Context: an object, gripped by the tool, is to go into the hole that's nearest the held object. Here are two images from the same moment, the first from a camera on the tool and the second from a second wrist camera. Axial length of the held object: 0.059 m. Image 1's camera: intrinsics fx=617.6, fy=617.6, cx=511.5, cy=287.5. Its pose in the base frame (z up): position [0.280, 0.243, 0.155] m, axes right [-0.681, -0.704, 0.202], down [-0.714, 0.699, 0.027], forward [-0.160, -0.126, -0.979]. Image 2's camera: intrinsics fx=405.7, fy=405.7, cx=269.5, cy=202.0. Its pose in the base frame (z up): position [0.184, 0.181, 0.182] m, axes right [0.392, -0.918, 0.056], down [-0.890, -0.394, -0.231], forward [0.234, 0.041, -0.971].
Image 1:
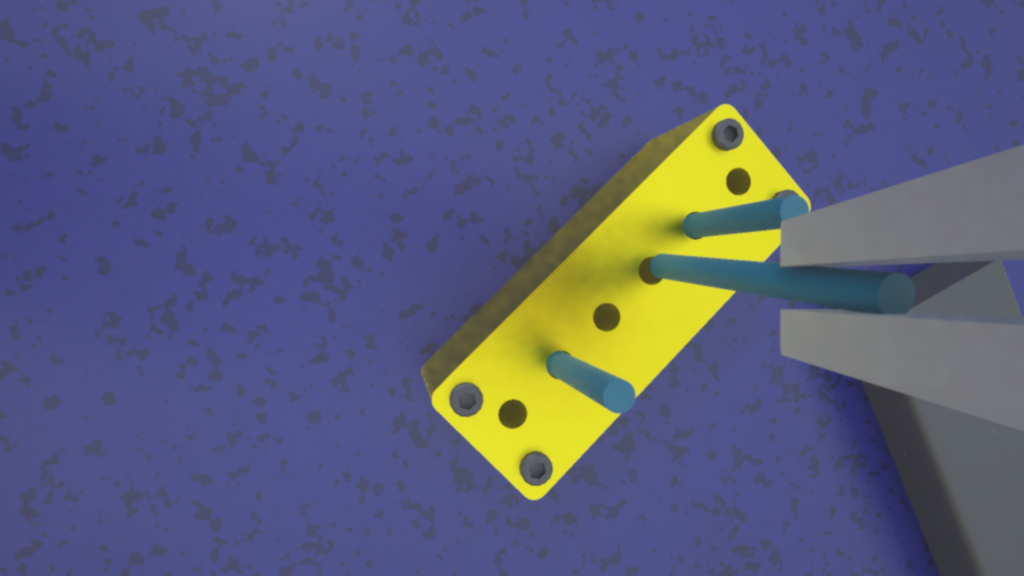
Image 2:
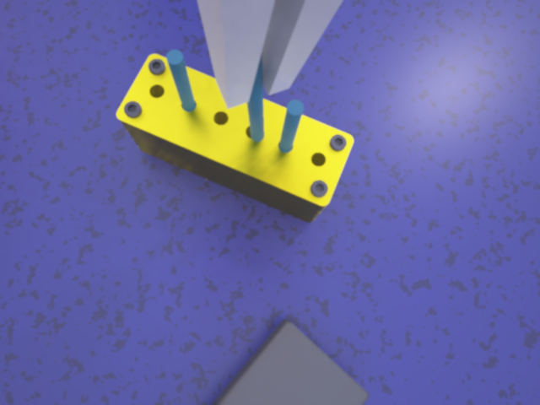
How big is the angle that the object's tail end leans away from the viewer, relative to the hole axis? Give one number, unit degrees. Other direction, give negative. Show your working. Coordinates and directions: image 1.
If it were straight, the object would be seen about 25° from end-on
It's seen about 27° from end-on
Its tail end leans 27 - 25 = 2° away from the viewer, so its tip points toward the viewer
Final answer: 2
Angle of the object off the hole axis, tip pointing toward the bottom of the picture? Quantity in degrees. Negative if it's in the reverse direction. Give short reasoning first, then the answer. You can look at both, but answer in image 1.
Tip at (661, 266)
50 mm back along its center line: (837, 288)
If it were straight, that would be at (832, 262)
The difference has a component of 25.3 px toward the bottom of the picture
At about 7.73 px/mm, that's 25.3 / 7.73 = 3.3 mm
Its tail end leans asin(3.3 / 50) = 4° that way, so its tip points toward the top of the picture
Final answer: -4
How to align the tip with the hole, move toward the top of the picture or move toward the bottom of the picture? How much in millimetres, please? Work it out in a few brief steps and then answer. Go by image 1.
Tip at (661, 266), hole at (651, 270)
Gap along the axis ≈ 0.3 mm
Pushed straight in, it lands at (661, 266)
Its miss has a component of 4.7 px toward the top of the picture
Scale that way ≈ 4.8 px/mm
Offset = 4.7 / 4.8 = 1.0 mm
Final answer: down, 1.0 mm
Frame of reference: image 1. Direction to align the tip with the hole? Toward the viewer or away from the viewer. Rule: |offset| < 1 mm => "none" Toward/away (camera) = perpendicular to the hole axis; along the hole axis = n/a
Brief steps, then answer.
Image 1: tip at (661, 266), hole at (651, 270)
Image 2: tip at (257, 135), hole at (253, 131)
Let g be the gap along the axis, d the offset away from image 1's camera, and s the offset downward in image 1
s ≈ -1.0 mm
In image 1 it looks 2.0 mm out along the axis: 0.41 g + 0.91 d + 0.01 s = 2.0
In image 2 it looks -1.2 mm out along the axis: 0.39 g - 0.83 d - 0.39 s = -1.2
Solving: g = 0.3 mm, d = 2.1 mm
Final answer: toward
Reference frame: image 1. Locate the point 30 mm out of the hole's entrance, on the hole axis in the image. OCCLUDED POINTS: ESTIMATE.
(731, 270)
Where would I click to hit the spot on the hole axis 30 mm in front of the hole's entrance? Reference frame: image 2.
(254, 93)
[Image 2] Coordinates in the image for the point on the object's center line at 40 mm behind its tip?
(253, 86)
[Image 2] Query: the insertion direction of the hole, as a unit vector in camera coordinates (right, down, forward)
[-0.06, 0.23, 0.97]
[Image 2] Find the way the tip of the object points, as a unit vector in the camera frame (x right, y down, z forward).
[0.00, 0.19, 0.98]
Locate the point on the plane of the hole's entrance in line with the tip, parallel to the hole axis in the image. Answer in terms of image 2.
(257, 135)
